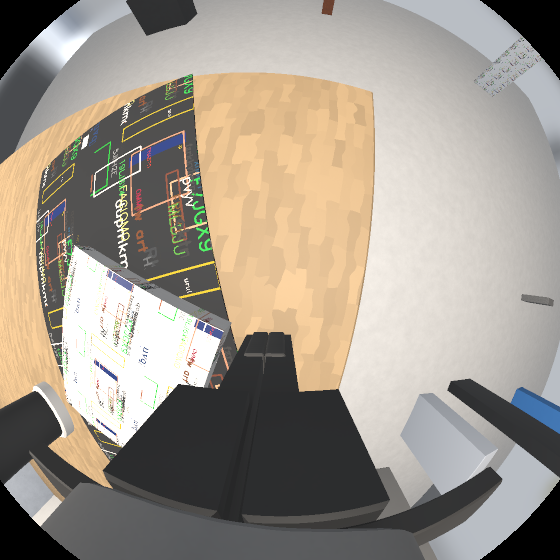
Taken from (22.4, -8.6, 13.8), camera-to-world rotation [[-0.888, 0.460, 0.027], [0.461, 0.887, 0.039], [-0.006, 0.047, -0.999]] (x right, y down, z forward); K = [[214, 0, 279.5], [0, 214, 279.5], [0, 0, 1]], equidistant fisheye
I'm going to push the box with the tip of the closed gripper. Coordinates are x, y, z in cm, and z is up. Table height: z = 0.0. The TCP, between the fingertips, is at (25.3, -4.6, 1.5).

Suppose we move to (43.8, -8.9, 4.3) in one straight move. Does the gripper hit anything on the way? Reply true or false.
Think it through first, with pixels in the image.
Path of the gripper's tip: (269, 350) to (62, 384)
Height above the table: 1.5 cm to 4.3 cm
After 1.6 cm, a finger hits the box at (219, 342).
Answer: true
